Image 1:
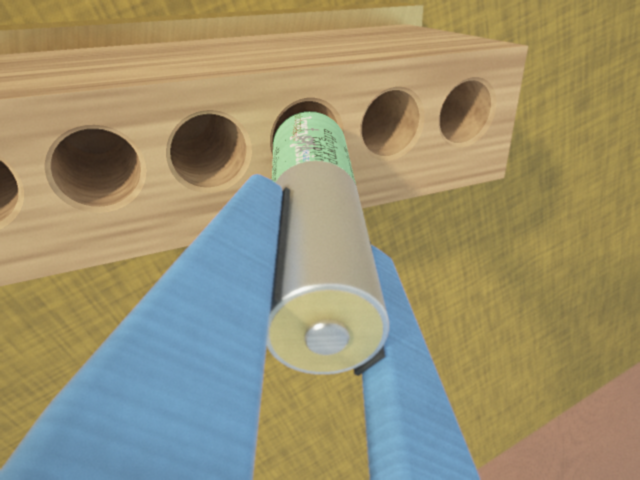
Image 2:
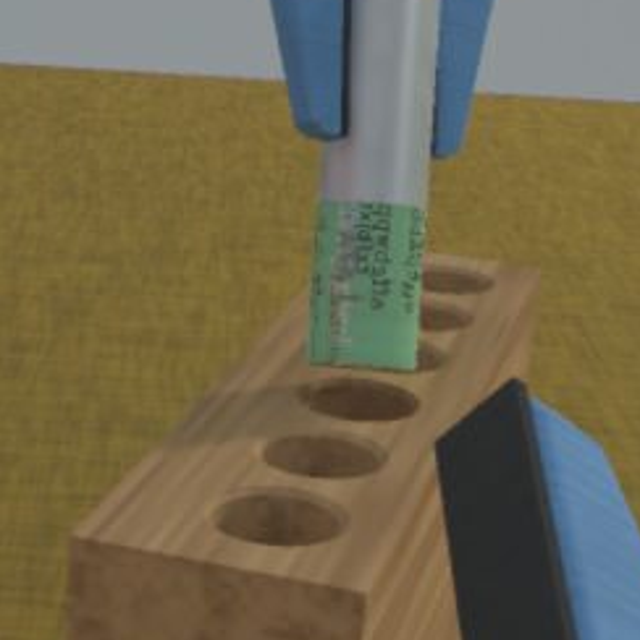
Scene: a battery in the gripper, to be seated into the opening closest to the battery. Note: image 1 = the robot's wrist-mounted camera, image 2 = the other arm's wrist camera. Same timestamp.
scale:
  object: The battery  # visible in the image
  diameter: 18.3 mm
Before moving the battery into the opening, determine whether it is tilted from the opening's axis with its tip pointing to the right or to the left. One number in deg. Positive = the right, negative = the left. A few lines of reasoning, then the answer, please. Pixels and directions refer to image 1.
Tip at (309, 146)
50 mm back along its center line: (320, 269)
If it were straight, that would be at (420, 233)
The difference has a component of 91.5 px to the left
At about 5.31 px/mm, that's 91.5 / 5.31 = 17.2 mm
Its back end leans asin(17.2 / 50) = 20° that way, so its tip points to the right
=> 20

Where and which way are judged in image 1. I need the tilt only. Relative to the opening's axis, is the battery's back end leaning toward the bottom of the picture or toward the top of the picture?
Down

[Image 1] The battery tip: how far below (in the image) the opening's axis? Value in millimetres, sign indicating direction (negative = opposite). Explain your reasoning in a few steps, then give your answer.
Tip at (309, 146), opening at (307, 138)
Gap along the axis ≈ 5.0 mm
Pushed straight in, it lands at (302, 140)
Its miss has a component of 2.1 px toward the bottom of the picture
Scale that way ≈ 3.71 px/mm
Offset = 2.1 / 3.71 = 0.6 mm
=> 0.6

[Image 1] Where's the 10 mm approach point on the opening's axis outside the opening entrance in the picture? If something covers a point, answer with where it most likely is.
(323, 149)

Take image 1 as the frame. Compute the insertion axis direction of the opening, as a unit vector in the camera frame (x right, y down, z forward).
[-0.40, -0.45, 0.80]

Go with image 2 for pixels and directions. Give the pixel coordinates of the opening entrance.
(358, 399)

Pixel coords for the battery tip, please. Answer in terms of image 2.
(359, 368)

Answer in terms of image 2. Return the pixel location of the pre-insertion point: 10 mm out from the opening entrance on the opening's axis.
(363, 342)

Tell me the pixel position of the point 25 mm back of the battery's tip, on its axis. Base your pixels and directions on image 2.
(370, 220)

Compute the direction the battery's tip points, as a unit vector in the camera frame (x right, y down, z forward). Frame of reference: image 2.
[-0.08, 1.00, -0.06]

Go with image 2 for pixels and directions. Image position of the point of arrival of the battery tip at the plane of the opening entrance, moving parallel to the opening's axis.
(357, 395)

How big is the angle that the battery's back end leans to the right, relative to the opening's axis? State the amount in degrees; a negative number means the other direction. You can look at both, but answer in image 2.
-1

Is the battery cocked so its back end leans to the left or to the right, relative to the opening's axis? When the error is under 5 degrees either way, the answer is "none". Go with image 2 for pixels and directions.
none
